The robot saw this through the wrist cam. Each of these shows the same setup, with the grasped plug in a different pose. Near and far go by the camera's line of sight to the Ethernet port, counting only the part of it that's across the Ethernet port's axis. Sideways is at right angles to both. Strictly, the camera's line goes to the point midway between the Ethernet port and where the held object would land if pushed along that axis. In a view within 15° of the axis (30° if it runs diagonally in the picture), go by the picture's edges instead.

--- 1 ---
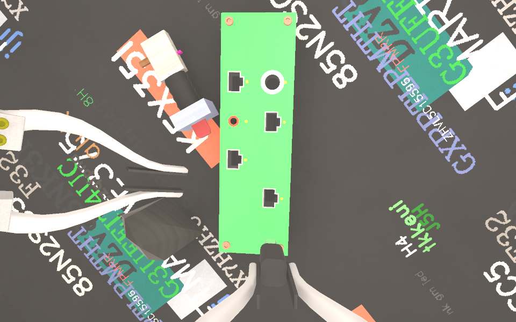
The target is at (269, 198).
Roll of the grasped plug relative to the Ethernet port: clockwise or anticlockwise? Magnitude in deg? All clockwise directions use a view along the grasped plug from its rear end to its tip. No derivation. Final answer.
2° clockwise
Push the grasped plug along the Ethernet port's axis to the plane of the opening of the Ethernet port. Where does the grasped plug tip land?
(270, 240)

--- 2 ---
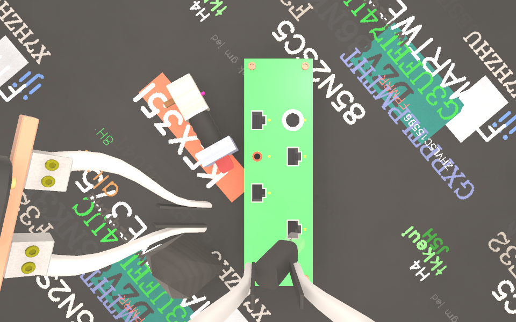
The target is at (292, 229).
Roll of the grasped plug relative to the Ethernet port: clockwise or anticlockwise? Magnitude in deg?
1° anticlockwise
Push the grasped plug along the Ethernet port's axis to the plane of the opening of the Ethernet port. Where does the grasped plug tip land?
(292, 233)

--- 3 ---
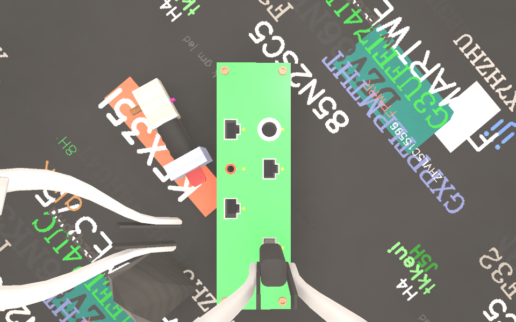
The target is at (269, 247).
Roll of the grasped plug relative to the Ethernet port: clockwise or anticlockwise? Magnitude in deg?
0°
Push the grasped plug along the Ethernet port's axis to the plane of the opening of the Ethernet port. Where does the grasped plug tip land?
(269, 247)

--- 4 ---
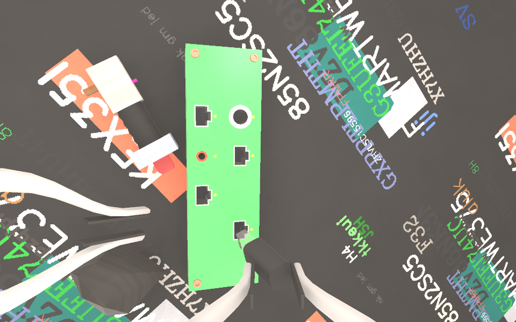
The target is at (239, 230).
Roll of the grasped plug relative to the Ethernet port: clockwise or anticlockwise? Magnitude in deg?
17° anticlockwise
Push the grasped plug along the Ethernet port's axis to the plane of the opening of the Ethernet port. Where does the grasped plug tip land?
(237, 229)

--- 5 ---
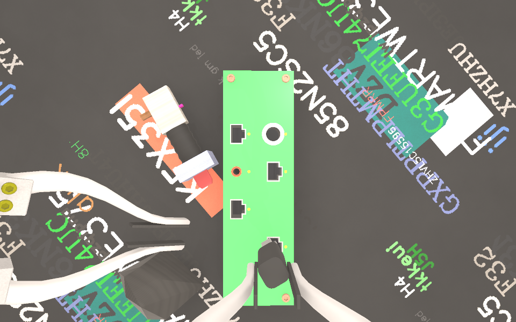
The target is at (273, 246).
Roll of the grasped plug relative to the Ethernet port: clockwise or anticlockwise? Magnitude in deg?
30° anticlockwise
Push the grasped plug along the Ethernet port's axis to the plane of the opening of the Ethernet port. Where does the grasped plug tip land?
(269, 243)

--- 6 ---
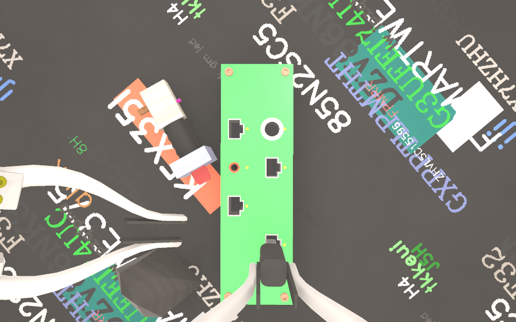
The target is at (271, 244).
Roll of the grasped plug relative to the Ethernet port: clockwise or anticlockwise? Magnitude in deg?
2° clockwise
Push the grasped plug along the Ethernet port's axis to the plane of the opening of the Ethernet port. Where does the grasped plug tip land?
(269, 245)

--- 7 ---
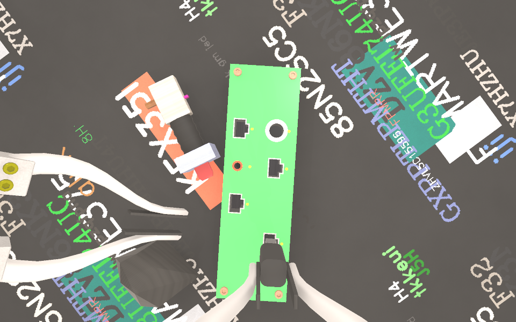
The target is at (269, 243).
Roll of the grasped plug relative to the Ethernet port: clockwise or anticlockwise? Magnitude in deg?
0°
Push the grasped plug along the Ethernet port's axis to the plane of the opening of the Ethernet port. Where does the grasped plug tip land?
(269, 242)
